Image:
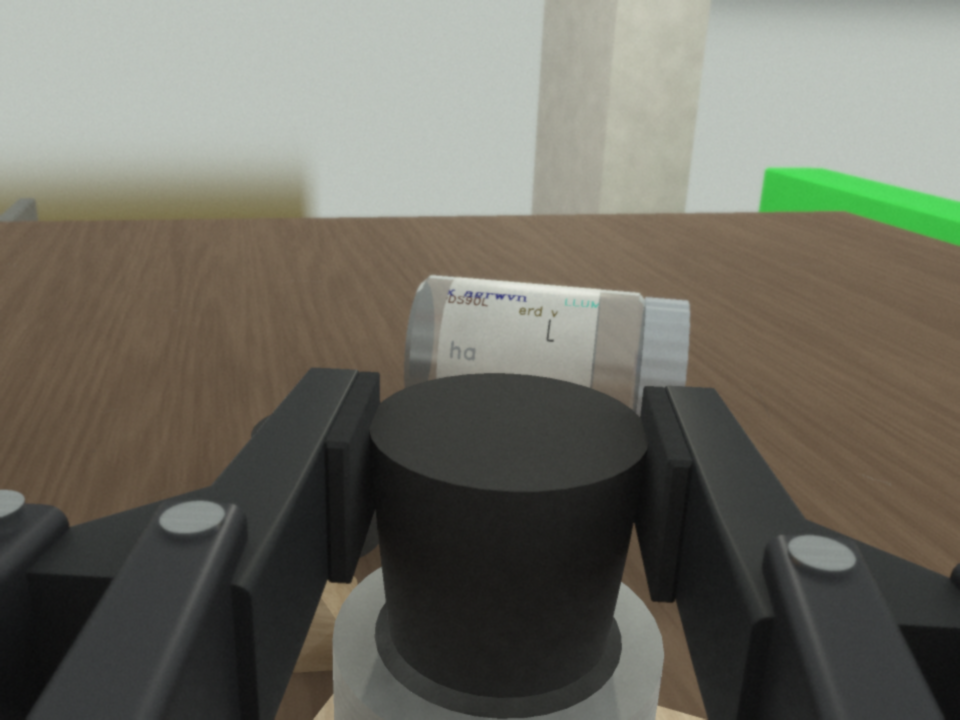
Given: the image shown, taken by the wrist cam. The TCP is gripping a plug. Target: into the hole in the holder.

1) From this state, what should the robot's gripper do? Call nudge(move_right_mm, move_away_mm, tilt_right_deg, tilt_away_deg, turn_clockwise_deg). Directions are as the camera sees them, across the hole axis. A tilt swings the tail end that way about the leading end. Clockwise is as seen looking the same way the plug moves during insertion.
nudge(0.0, 0.0, 0, 0, 0)
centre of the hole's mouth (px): [498, 629]
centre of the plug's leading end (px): [498, 620]
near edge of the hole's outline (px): [493, 718]
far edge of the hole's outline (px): [502, 560]
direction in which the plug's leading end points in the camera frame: [-0.04, 0.94, 0.35]
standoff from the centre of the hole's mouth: 1.3 mm
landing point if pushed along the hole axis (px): [498, 628]
